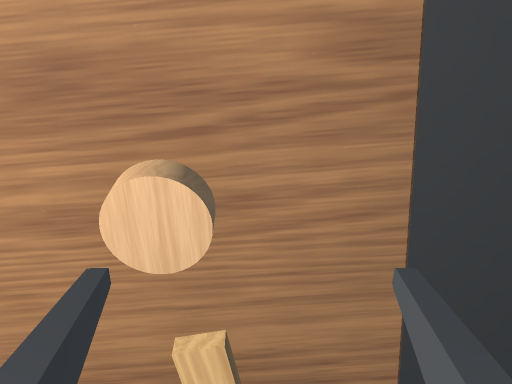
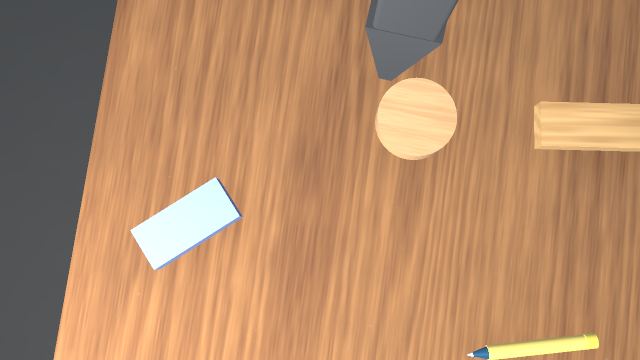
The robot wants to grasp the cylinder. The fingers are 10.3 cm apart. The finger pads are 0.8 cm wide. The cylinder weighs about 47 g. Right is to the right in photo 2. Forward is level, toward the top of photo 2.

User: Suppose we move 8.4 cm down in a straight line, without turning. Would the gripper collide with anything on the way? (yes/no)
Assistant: no
